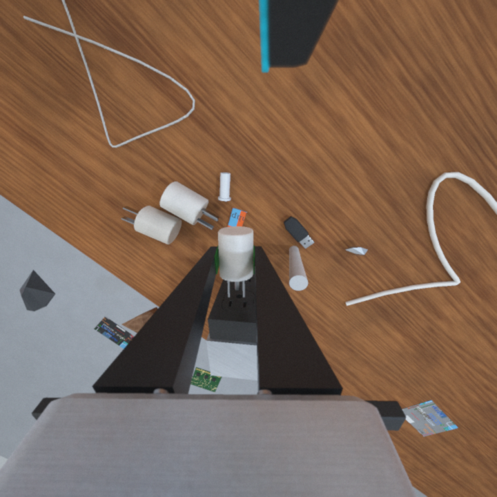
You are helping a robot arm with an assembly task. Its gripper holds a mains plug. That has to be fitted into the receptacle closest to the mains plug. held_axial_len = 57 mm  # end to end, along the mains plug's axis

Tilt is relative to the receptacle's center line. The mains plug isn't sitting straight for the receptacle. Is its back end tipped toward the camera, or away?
Away

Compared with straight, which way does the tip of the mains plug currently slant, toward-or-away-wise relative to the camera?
Toward the camera
